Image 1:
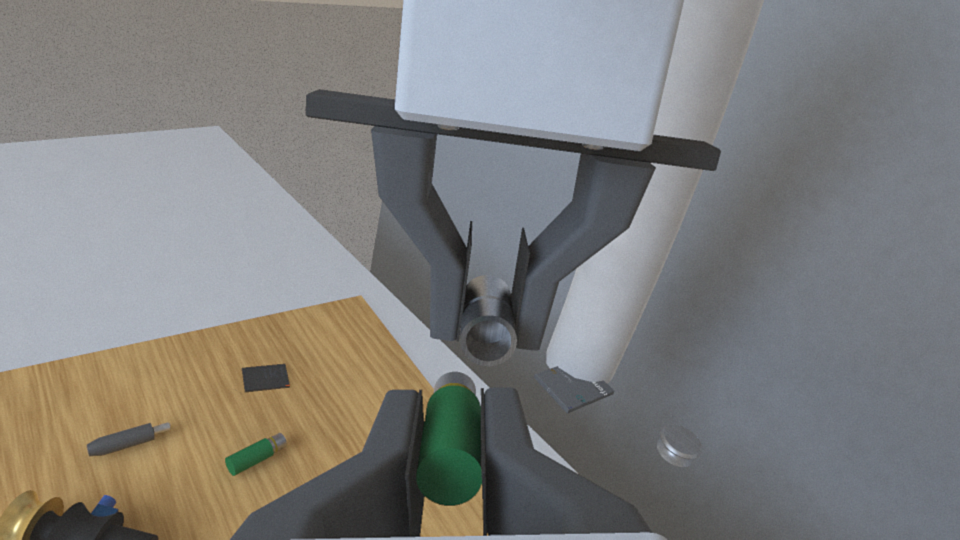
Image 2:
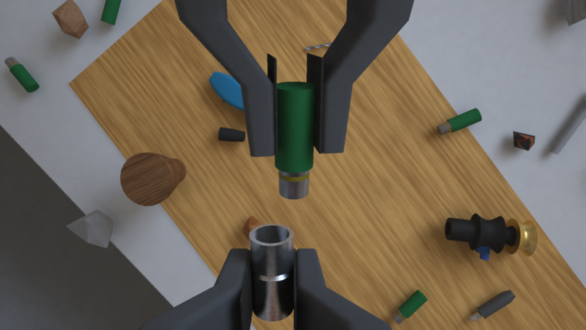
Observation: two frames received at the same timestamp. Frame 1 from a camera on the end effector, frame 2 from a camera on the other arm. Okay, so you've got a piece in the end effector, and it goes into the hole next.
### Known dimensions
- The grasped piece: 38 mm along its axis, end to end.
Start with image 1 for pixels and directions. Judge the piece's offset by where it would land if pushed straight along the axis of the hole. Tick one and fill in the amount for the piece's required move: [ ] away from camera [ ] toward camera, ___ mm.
Toward camera, 8.1 mm
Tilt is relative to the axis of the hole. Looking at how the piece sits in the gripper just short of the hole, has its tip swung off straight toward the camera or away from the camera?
Its tip has swung 4.2° away from the camera.
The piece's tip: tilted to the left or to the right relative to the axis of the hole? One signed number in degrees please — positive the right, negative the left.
-0.2
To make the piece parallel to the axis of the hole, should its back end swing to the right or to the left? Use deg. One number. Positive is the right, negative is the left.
-0.2
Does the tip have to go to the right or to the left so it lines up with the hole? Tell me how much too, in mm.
right, 8.5 mm
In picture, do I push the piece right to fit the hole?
Yes
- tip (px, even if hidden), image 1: (455, 389)
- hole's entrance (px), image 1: (488, 341)
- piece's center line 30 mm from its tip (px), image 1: (450, 456)
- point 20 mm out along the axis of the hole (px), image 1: (490, 379)
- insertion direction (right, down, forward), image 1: [0.00, -0.35, 0.94]
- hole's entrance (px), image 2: (271, 234)
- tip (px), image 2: (293, 192)
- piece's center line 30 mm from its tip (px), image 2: (294, 109)
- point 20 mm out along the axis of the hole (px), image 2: (270, 179)
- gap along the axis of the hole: 11.3 mm
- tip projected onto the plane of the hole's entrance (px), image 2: (293, 221)
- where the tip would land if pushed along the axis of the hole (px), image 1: (456, 367)
